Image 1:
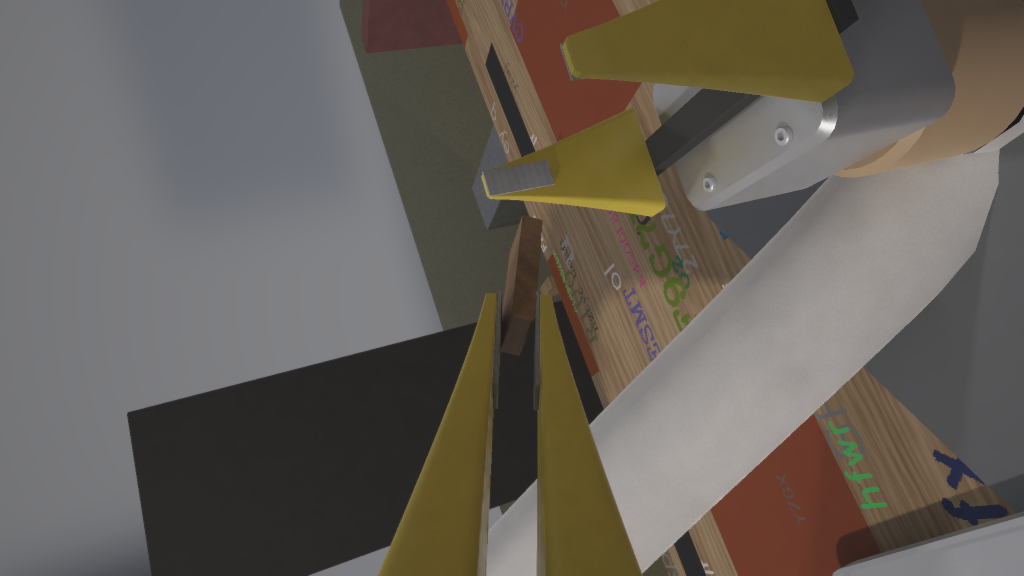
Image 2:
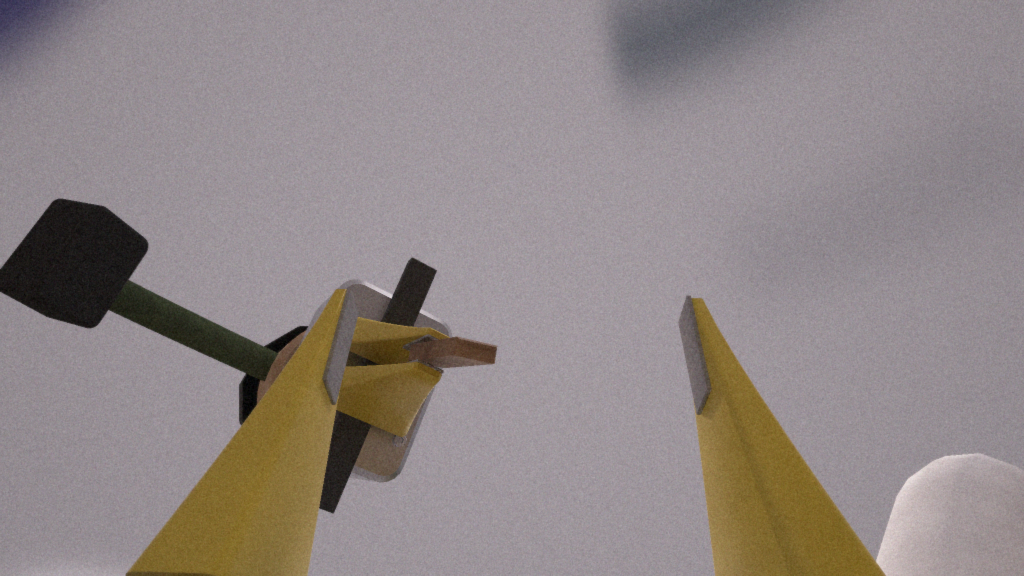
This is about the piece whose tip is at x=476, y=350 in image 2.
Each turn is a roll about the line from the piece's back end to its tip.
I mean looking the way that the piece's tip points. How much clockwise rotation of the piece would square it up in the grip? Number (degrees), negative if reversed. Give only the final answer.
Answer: -14
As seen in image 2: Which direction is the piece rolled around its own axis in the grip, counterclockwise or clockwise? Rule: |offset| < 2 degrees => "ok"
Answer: counterclockwise
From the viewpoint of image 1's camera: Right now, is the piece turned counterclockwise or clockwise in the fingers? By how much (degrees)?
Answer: clockwise, 14 degrees
